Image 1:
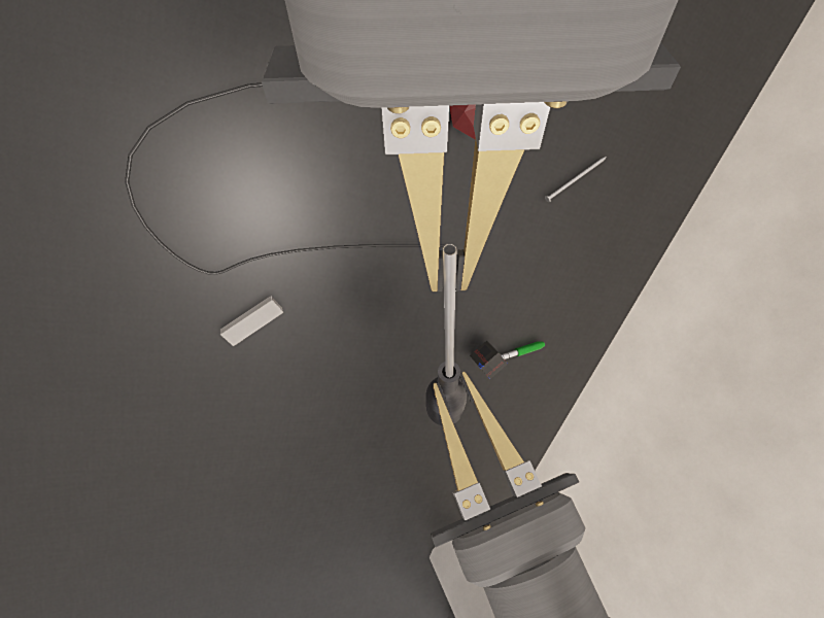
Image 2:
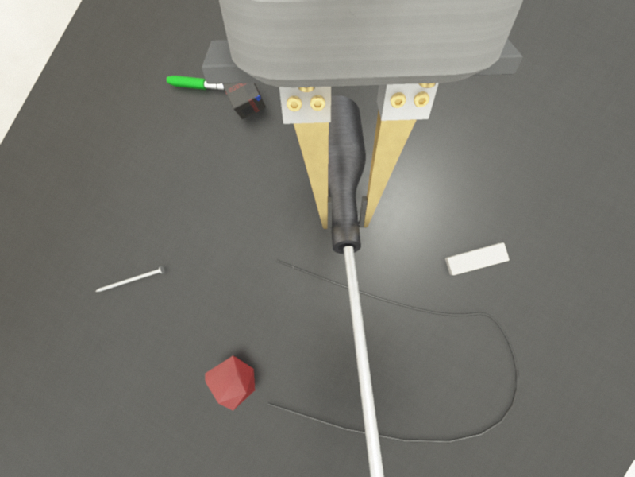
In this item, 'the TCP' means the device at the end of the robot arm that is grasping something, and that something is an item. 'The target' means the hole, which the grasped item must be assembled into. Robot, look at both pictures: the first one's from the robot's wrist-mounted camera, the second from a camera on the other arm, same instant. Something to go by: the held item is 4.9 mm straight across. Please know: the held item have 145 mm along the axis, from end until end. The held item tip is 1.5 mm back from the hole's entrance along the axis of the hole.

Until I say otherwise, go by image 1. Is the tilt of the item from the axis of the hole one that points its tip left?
No

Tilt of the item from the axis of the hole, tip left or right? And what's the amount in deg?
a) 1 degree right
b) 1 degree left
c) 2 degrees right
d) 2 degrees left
c

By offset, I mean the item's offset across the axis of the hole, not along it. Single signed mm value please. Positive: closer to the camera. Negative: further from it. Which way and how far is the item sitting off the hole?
1.9
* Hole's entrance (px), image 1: (449, 371)
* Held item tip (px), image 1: (449, 373)
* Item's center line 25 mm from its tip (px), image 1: (449, 361)
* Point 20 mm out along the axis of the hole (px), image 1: (450, 361)
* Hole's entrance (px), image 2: (346, 247)
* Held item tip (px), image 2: (348, 248)
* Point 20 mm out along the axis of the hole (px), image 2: (349, 283)
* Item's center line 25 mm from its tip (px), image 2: (354, 294)
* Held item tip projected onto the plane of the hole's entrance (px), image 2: (348, 245)
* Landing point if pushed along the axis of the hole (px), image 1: (449, 374)
